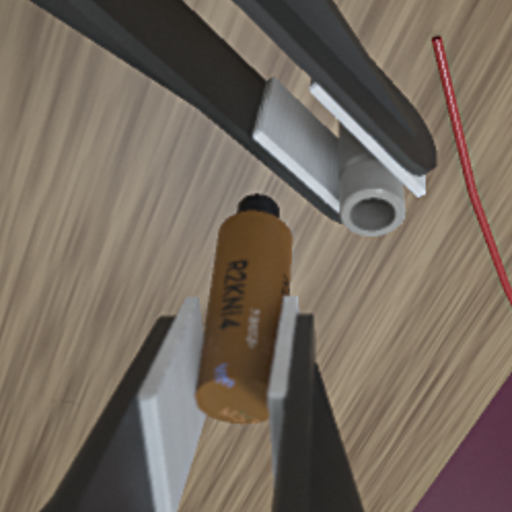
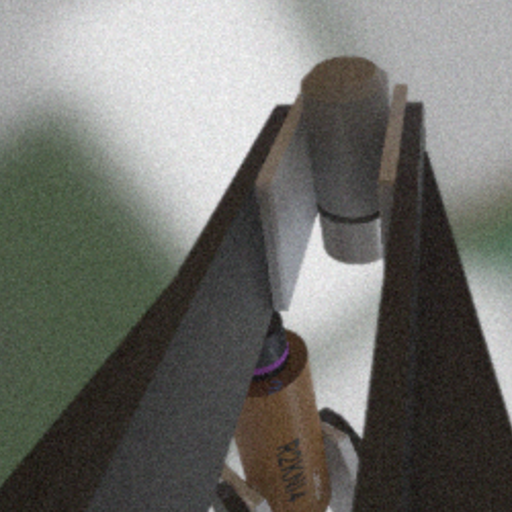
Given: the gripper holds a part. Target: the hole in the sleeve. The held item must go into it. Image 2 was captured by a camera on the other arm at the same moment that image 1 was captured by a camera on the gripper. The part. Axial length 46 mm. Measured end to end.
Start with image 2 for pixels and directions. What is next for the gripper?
Shift the part 19 mm to the right and 13 mm away from the viewer. Then push it straight in.
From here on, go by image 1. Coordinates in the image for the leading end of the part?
[258, 208]
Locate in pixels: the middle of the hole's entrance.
[372, 214]
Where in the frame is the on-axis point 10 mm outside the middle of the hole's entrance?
[374, 250]
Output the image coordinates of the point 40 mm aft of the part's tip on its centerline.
[242, 371]
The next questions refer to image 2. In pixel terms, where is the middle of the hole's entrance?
[361, 240]
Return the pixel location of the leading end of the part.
[255, 323]
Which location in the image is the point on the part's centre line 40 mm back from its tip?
[288, 478]
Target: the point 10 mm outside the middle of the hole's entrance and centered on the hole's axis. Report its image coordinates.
[365, 280]
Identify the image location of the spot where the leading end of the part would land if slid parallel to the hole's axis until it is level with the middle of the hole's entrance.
[254, 319]
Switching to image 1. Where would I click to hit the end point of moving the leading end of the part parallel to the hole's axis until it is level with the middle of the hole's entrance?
[258, 205]
